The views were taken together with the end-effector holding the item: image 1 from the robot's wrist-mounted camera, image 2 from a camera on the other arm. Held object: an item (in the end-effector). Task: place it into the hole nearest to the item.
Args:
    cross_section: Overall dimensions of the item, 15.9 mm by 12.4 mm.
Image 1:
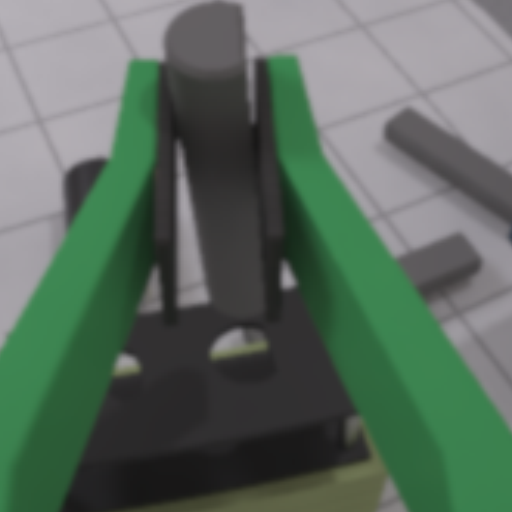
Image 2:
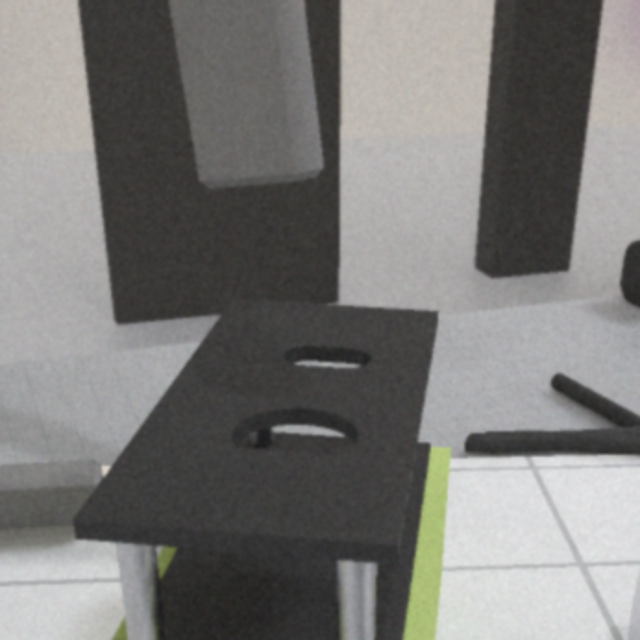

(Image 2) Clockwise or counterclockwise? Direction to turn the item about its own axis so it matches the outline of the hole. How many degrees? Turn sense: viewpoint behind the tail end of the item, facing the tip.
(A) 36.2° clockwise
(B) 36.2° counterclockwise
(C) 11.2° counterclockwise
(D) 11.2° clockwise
C

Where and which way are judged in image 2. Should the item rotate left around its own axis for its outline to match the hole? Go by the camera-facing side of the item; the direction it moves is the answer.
No

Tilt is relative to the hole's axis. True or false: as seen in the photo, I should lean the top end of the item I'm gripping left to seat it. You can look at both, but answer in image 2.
False

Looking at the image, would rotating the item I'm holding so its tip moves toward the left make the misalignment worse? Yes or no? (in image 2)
No

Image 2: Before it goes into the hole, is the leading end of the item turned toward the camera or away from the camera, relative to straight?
toward

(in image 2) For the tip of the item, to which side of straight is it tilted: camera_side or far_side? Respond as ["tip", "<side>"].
["tip", "camera_side"]

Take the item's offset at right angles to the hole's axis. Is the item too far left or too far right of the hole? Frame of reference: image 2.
left

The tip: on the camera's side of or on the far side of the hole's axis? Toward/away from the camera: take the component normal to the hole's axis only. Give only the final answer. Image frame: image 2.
Far side

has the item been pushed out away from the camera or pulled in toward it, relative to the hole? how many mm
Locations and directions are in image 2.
pushed out away from the camera, 3.7 mm
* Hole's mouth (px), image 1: [247, 352]
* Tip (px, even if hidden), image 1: [242, 286]
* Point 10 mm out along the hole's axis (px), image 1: [248, 330]
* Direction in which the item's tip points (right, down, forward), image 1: [0.05, 0.69, 0.72]
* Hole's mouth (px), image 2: [295, 434]
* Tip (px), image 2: [262, 181]
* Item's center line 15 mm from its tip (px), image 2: [244, 51]
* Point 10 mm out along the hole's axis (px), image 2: [294, 367]
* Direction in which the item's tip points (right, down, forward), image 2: [0.10, 0.90, 0.42]
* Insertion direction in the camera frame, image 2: [-0.03, 0.85, 0.53]
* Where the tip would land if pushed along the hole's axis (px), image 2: [270, 423]
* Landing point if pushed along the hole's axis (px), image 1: [240, 368]

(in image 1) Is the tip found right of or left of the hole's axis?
Left

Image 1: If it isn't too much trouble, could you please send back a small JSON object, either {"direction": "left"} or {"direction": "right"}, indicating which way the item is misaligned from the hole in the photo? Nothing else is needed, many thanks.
{"direction": "left"}
